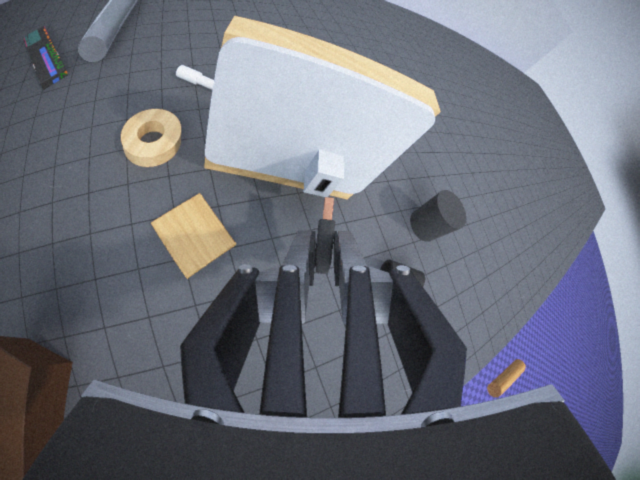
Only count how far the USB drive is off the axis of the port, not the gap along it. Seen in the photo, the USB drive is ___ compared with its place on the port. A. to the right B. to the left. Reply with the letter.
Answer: A

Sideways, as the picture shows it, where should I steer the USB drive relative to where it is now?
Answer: Further left

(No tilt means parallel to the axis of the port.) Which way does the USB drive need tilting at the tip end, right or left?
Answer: Left

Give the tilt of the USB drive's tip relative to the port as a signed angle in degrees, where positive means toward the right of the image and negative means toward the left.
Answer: +4°

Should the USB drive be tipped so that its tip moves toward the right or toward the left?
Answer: Its tip should move toward the left.

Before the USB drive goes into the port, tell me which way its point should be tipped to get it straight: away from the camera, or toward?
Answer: Away

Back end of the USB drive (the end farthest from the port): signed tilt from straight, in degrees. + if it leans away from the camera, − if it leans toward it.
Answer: 11°

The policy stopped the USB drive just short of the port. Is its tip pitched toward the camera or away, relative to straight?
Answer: Its tip is pitched toward the camera.

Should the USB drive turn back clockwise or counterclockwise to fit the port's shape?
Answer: clockwise
